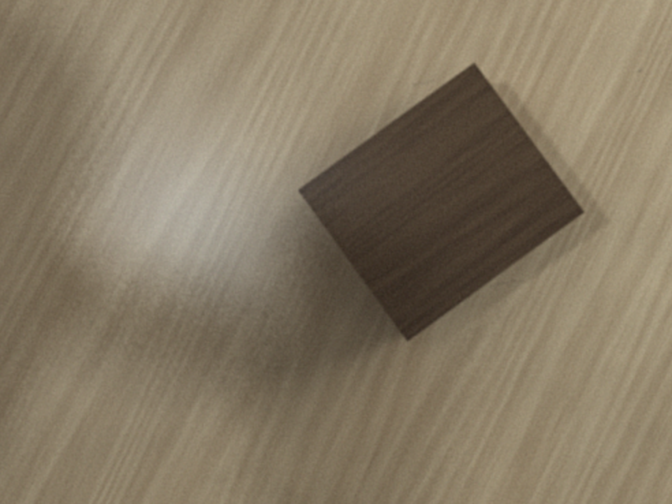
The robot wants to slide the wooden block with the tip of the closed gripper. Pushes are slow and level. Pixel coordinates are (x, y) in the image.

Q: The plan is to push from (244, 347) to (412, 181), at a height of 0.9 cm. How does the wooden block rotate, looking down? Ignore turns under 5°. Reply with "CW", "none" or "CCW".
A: CW
